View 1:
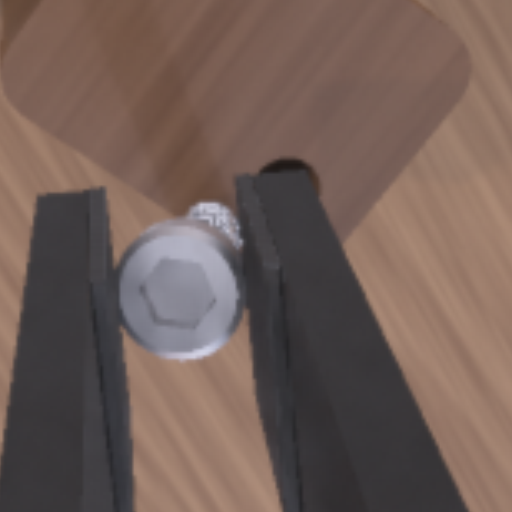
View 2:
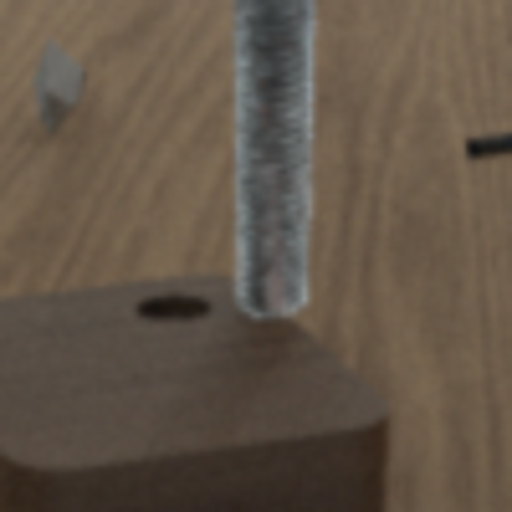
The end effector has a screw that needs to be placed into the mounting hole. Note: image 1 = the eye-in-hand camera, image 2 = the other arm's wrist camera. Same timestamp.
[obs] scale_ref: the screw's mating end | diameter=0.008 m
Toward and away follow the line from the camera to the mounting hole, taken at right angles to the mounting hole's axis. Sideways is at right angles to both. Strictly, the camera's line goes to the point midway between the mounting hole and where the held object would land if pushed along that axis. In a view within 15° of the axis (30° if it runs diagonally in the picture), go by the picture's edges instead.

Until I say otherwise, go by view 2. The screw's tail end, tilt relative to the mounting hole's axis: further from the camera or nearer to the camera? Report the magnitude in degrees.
nearer, 20°

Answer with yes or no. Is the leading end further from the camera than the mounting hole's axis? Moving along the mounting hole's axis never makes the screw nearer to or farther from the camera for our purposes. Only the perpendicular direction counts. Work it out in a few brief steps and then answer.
View 2: leading end at (271, 299), mounting hole at (173, 307)
View 1: leading end at (210, 232), mounting hole at (286, 189)
Let g be the gap along the axis, d the offset away from view 2's camera, and s the offset to the right in view 2
s ≈ 11.0 mm
In view 2 it looks 0.7 mm out along the axis: 0.94 g + 0.33 d - 0.01 s = 0.7
In view 1 it looks 0.8 mm out along the axis: 0.4 g + 0.91 d + 0.14 s = 0.8
Solving: g = 1.4 mm, d = -1.4 mm
Answer: no

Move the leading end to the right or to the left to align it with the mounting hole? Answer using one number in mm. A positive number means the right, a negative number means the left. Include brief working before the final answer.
Leading end at (271, 299), mounting hole at (173, 307)
Gap along the axis ≈ 1.3 mm
Pushed straight in, it lands at (271, 310)
Its miss has a component of 98.4 px to the right
Scale that way ≈ 8.95 px/mm
Offset = 98.4 / 8.95 = 11.0 mm
Answer: -11.0

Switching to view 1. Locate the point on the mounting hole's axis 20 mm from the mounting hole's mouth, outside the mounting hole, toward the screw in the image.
(319, 254)

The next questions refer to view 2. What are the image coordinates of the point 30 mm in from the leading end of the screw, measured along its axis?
(273, 69)

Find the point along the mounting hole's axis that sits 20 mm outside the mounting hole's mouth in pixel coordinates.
(171, 134)

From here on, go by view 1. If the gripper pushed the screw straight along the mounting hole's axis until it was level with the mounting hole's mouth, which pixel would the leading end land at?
(209, 228)

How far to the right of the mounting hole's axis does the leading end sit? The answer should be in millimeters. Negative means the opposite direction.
-11.0

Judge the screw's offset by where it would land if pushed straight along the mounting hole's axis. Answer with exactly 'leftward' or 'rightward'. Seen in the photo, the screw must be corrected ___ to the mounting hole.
rightward

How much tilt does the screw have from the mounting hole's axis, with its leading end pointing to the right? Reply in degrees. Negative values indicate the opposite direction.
4

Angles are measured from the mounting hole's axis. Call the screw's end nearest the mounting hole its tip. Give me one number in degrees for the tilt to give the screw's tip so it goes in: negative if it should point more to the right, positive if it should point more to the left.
+4°
